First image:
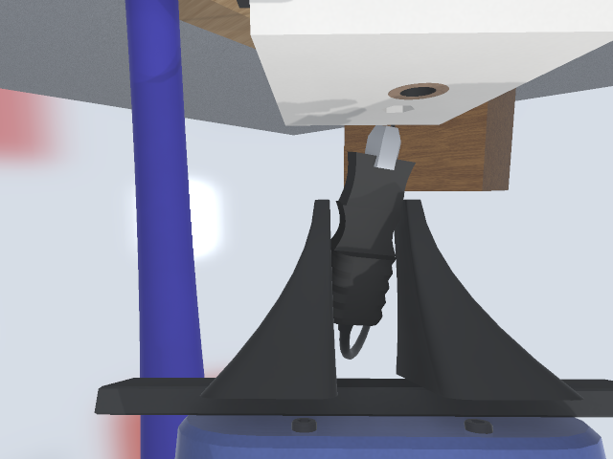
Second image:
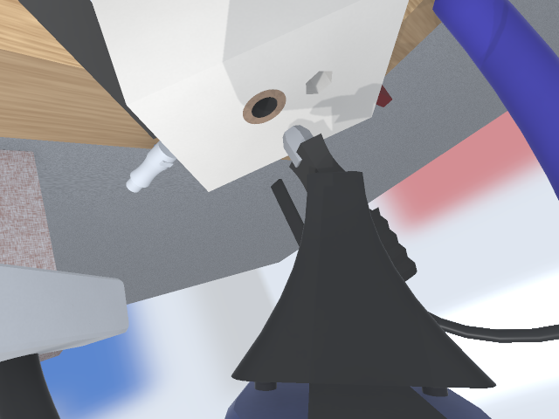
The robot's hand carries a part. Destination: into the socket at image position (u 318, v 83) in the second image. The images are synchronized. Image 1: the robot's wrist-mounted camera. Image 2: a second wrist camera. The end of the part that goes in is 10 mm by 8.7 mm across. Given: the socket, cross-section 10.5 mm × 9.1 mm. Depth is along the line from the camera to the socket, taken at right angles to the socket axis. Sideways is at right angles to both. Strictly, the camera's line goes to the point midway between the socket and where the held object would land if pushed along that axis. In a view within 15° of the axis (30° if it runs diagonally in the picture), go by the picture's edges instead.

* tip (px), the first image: (387, 127)
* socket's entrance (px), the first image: (398, 109)
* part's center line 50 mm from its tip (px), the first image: (352, 293)
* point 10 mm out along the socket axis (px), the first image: (397, 142)
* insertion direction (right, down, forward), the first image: [0.00, -0.99, -0.13]
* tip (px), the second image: (291, 131)
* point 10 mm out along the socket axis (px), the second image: (333, 106)
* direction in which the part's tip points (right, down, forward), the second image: [-0.51, -0.85, 0.14]
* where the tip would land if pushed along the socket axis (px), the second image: (281, 112)
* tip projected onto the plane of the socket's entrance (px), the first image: (388, 97)
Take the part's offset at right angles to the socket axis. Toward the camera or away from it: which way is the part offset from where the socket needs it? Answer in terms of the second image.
Away
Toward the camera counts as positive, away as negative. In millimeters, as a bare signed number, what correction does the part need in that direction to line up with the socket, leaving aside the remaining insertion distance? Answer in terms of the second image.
2.3
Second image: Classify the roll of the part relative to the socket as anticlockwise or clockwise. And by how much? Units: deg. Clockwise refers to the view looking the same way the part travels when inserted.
clockwise, 13°
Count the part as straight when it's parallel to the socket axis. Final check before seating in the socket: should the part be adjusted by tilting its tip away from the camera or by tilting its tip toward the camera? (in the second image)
It should be adjusted by tilting its tip 11° away from the camera.
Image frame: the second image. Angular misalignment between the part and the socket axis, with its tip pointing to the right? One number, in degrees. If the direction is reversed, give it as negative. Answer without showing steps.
-3
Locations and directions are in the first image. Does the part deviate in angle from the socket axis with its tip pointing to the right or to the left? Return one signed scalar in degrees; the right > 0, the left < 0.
11
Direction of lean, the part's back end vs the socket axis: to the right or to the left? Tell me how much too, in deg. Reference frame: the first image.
left, 11°
